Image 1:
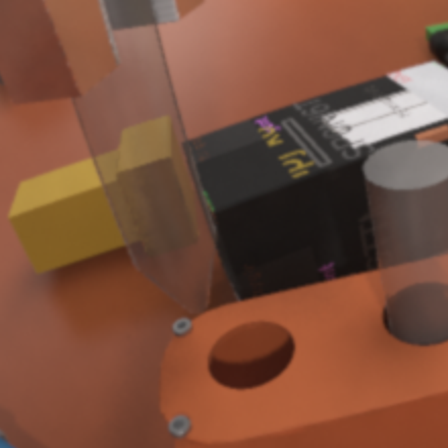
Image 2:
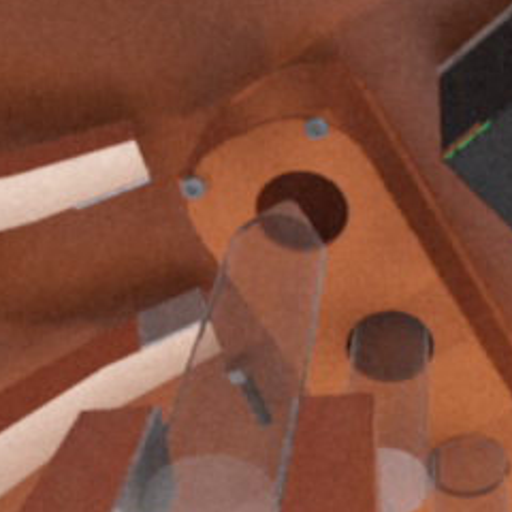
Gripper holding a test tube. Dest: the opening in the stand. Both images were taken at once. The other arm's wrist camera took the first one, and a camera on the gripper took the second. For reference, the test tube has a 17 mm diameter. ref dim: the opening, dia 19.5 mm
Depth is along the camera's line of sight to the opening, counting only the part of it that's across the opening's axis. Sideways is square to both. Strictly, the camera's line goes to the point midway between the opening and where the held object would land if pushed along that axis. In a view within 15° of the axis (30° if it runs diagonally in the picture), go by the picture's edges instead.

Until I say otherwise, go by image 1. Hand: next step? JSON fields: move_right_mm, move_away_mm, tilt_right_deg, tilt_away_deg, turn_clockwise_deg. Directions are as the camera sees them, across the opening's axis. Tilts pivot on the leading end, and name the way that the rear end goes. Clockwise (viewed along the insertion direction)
{"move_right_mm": 6.4, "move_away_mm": -5.1, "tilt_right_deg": -1, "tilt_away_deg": -1, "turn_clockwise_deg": 0}
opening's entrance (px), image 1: (250, 353)
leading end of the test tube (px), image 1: (198, 306)
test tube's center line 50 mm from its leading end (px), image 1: (117, 76)
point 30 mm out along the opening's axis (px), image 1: (208, 241)
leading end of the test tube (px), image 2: (288, 210)
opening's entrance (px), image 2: (301, 212)
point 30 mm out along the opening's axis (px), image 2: (278, 303)
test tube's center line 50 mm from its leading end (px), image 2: (239, 405)
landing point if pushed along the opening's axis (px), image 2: (297, 177)
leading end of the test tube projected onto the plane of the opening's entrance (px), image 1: (217, 350)
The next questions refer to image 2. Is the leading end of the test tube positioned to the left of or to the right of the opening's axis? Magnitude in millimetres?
left, 2.7 mm
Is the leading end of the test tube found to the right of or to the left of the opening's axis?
left
